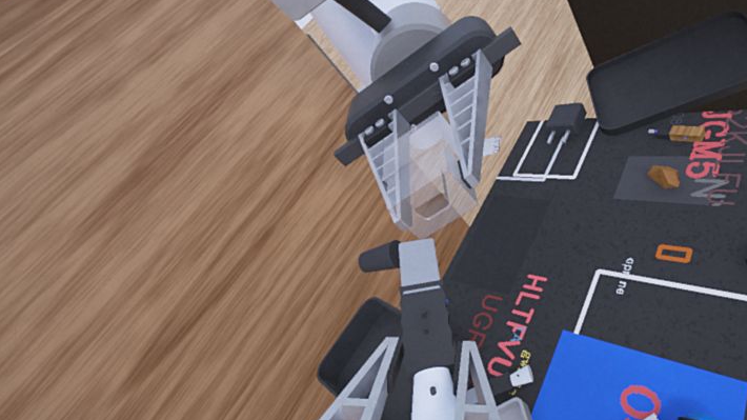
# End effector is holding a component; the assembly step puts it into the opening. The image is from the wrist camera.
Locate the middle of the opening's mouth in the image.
[433, 207]
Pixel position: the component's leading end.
[416, 245]
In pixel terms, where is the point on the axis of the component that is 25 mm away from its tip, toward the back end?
[423, 301]
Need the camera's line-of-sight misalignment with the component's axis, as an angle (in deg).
44
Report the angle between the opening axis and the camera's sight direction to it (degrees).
37
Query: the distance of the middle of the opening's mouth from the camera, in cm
17.7 cm
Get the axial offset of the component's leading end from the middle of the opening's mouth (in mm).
19.9
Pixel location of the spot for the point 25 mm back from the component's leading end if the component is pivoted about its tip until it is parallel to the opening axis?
[419, 298]
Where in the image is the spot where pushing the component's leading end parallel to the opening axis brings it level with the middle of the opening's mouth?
[415, 212]
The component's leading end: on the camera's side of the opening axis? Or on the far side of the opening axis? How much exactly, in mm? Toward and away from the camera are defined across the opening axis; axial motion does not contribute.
1.6 mm to the far side
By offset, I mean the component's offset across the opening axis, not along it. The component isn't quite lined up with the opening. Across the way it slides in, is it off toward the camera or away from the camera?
away
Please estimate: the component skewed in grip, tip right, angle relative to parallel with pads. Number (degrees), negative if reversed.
-14
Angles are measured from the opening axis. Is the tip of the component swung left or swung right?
It's swung left.
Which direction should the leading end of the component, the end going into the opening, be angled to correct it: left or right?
right
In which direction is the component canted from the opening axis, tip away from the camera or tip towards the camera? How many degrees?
3 degrees towards
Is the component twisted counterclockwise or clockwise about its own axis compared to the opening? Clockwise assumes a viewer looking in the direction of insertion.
Clockwise
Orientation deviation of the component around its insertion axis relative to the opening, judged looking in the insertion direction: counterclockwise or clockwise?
clockwise
